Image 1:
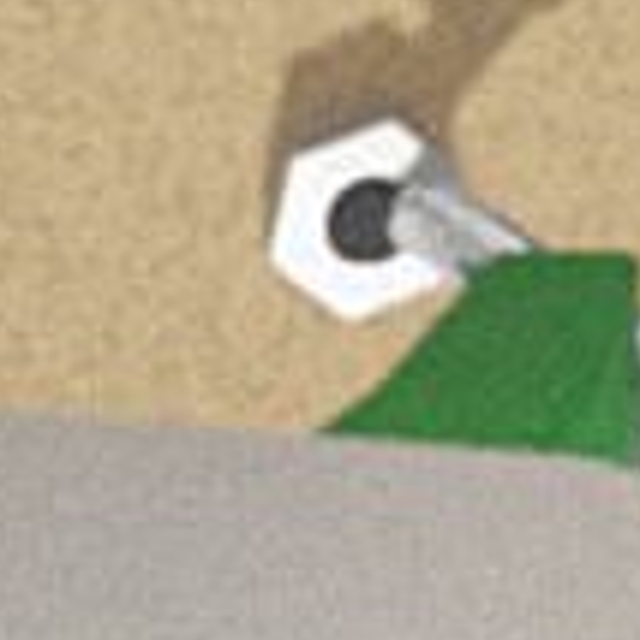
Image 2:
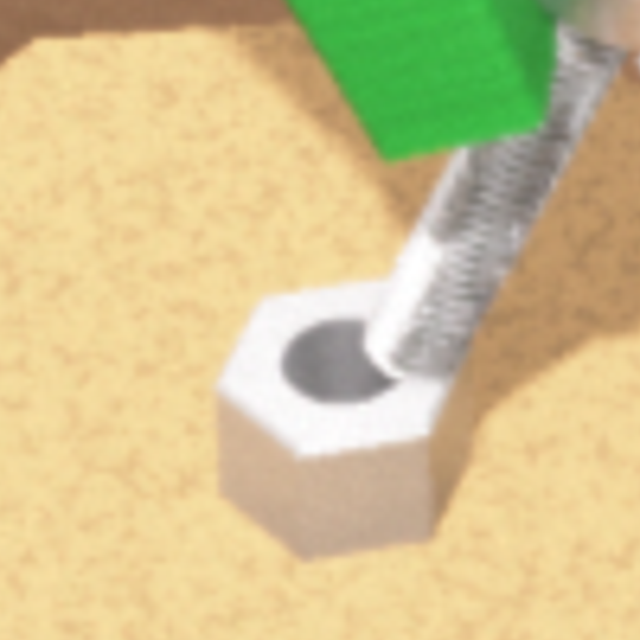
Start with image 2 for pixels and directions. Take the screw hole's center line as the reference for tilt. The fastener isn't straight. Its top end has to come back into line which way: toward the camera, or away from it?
away

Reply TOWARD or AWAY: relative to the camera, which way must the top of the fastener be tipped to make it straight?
AWAY

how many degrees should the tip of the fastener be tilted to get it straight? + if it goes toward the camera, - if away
+7°

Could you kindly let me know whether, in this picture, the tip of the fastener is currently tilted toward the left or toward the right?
The tip is tilted toward the left.

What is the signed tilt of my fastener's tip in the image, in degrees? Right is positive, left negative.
-20°

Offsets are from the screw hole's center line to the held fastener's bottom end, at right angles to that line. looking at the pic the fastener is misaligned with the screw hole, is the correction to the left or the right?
to the left

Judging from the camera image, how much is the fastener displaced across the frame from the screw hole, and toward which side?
3.9 mm toward the right
